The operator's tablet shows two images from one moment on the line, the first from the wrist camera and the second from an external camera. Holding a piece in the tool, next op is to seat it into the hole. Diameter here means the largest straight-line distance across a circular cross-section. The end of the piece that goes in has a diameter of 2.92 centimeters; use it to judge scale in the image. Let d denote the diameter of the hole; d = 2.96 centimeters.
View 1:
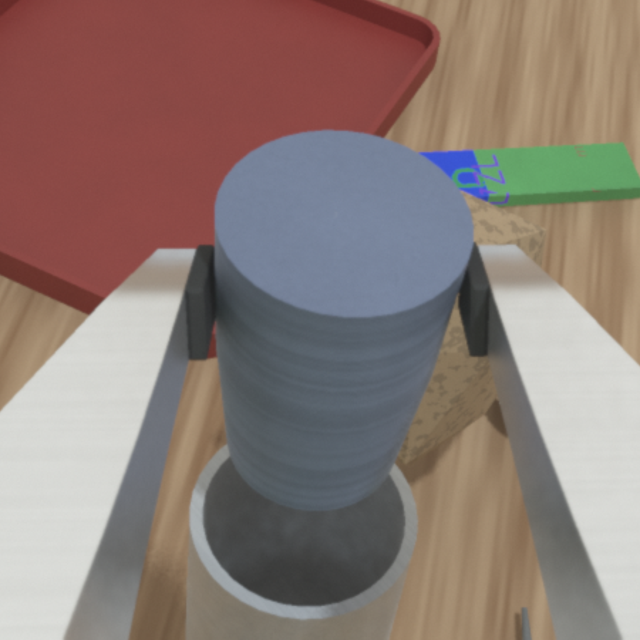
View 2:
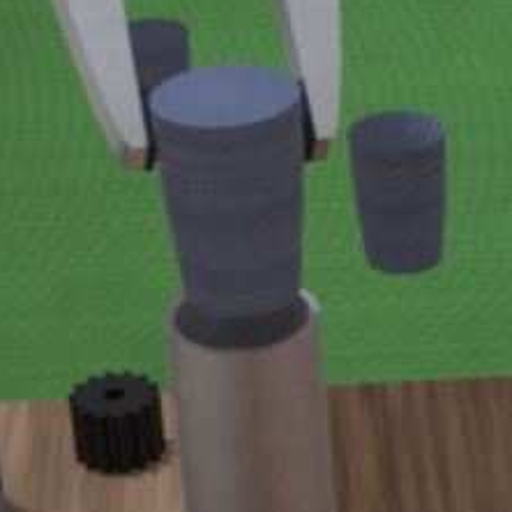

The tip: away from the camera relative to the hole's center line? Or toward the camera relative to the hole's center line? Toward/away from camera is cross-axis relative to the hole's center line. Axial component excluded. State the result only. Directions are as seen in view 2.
toward
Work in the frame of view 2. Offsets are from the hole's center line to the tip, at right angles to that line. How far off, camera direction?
6.6 mm too close to the camera.
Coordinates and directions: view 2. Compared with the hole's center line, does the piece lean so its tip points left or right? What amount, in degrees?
0 degrees
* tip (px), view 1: (312, 436)
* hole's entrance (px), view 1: (304, 514)
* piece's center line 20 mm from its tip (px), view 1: (325, 349)
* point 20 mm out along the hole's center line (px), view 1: (316, 434)
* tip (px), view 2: (242, 288)
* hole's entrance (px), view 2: (241, 314)
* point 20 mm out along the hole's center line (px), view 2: (233, 232)
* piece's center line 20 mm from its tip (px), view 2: (234, 204)
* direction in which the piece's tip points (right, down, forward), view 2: [0.13, 0.91, 0.38]
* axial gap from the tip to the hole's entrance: 9.9 mm
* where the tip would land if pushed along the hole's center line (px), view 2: (246, 329)
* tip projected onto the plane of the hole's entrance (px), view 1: (306, 475)
